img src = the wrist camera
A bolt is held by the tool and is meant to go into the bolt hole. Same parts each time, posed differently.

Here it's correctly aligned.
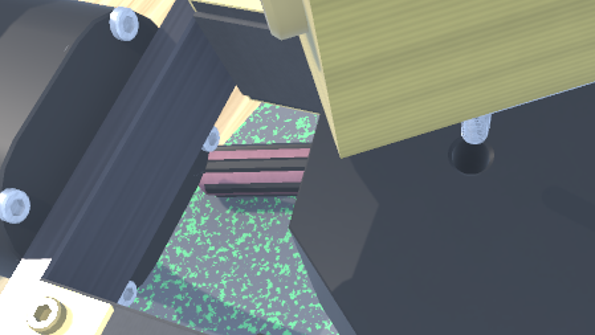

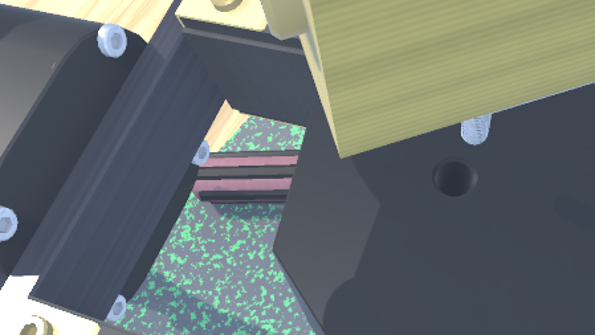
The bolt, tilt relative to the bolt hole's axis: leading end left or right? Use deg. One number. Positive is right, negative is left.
0
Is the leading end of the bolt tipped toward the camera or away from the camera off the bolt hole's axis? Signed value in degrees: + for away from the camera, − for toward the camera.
0
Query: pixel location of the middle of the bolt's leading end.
[474, 132]
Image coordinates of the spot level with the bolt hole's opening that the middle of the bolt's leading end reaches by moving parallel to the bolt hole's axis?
[470, 158]

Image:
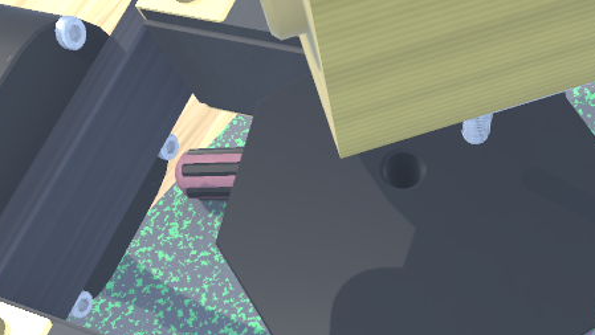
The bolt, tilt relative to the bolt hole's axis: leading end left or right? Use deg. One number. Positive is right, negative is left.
0
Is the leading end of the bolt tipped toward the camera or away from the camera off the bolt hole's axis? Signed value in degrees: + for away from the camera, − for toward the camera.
0
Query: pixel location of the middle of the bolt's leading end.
[475, 132]
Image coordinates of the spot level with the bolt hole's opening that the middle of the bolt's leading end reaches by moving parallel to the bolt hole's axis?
[473, 148]

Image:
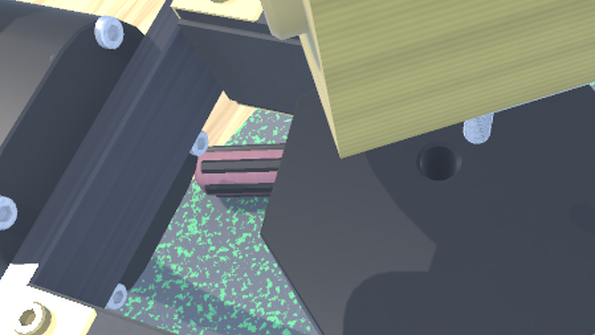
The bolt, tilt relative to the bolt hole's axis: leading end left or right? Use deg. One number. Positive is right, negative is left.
0
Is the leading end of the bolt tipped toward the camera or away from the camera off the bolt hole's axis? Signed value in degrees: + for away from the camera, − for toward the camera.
0
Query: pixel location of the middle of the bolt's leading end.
[476, 132]
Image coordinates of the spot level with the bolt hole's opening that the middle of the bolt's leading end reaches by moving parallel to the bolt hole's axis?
[473, 160]
